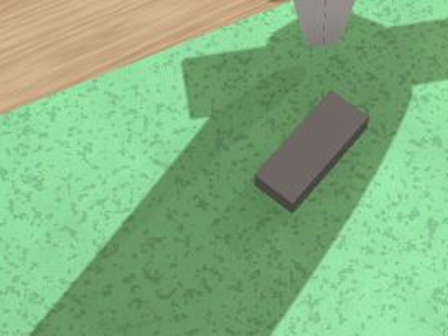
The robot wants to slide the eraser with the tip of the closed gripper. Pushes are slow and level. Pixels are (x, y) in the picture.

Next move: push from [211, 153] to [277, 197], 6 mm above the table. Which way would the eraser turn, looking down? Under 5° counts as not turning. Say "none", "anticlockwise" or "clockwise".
anticlockwise
